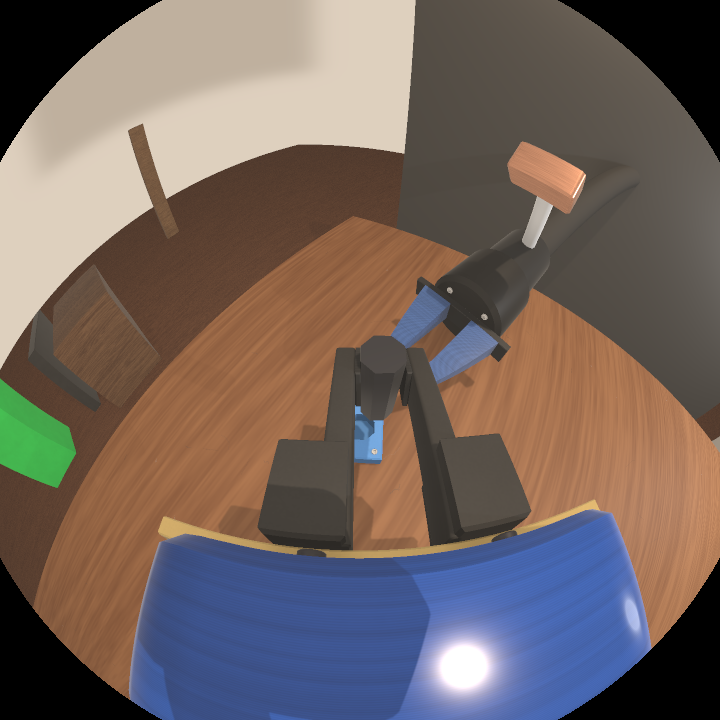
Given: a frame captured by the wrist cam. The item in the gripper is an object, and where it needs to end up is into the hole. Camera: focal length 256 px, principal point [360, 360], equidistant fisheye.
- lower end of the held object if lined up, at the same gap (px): [362, 402]
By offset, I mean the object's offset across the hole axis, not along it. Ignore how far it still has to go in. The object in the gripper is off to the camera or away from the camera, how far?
To the camera, 1.1 mm.
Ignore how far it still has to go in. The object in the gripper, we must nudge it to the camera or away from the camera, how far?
Away from the camera, 1.1 mm.
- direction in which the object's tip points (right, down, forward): [0.00, 0.55, 0.84]
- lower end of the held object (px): [376, 405]
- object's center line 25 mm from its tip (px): [379, 384]
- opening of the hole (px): [360, 426]
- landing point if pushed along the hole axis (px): [371, 429]
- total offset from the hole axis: 8.0 mm
